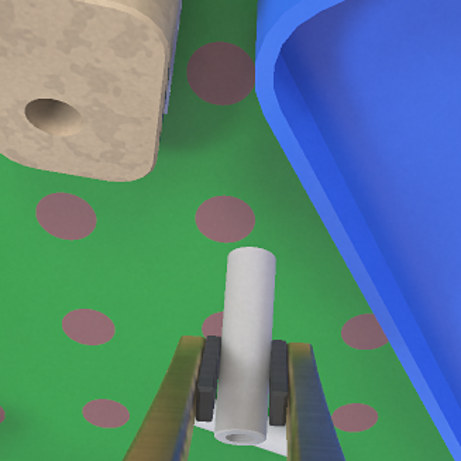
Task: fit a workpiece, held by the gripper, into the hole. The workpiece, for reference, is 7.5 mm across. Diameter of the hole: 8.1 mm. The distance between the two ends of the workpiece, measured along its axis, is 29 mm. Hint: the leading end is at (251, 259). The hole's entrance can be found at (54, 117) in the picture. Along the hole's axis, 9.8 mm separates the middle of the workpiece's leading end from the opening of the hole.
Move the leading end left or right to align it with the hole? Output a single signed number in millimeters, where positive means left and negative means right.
+31.3
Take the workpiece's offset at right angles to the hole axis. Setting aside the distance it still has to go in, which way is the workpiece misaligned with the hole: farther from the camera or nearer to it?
Farther
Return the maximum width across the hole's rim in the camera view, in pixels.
61 px
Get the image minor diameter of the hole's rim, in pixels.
34 px
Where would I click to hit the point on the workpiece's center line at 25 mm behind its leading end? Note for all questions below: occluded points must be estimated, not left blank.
(241, 412)
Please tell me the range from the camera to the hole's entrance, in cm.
12.8 cm
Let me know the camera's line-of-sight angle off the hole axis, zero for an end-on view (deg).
55°
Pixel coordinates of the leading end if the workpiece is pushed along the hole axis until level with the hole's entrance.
(257, 204)
